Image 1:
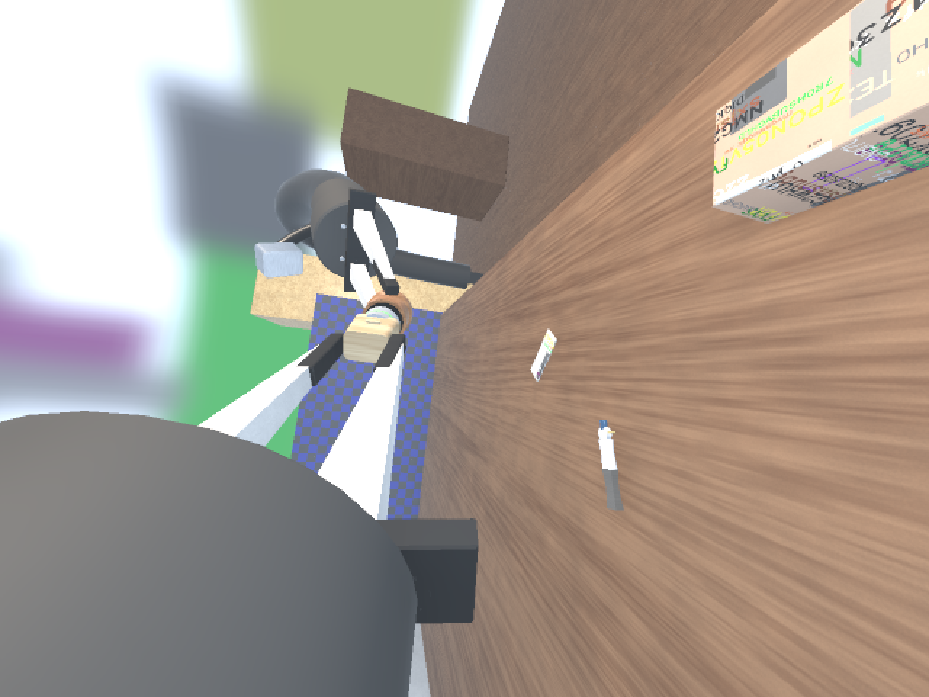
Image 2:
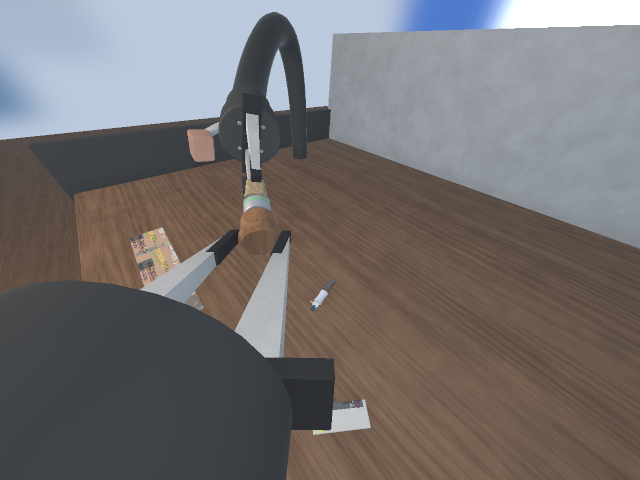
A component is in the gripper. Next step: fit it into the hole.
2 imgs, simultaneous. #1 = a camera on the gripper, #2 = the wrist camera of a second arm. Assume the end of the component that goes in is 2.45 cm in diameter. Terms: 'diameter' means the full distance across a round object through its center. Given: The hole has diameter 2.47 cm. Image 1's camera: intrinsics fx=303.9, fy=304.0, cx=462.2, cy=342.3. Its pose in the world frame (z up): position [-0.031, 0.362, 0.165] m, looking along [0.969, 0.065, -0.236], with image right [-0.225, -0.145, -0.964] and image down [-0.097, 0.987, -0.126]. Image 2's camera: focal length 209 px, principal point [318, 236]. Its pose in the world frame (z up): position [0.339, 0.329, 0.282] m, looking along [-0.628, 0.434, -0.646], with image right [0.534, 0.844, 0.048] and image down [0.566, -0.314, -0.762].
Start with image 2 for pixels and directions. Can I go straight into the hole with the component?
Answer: Not yet. Shift the component 0.7 mm right. Then push it straight in.
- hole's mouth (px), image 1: [383, 321]
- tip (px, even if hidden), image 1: [382, 323]
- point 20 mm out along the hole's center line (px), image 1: [377, 331]
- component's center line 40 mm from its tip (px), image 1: [365, 347]
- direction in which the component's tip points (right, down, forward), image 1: [-0.02, -0.38, 0.92]
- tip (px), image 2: [257, 215]
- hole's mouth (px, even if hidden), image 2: [258, 220]
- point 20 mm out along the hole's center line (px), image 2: [257, 206]
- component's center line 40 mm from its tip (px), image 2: [255, 189]
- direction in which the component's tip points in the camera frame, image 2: [0.23, 0.74, -0.63]
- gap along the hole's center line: 7.2 mm
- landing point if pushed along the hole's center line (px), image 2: [258, 221]
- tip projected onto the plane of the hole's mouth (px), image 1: [384, 320]
